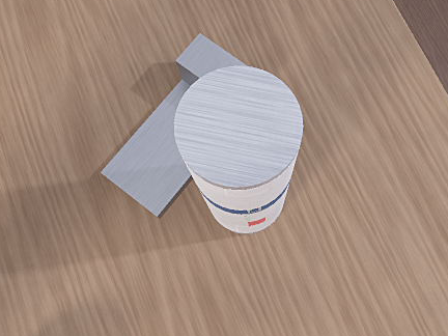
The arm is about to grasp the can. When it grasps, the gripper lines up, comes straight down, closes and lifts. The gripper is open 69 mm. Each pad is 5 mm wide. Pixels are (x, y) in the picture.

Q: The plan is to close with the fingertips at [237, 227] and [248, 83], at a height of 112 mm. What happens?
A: It's held firmly, and lifts cleanly.
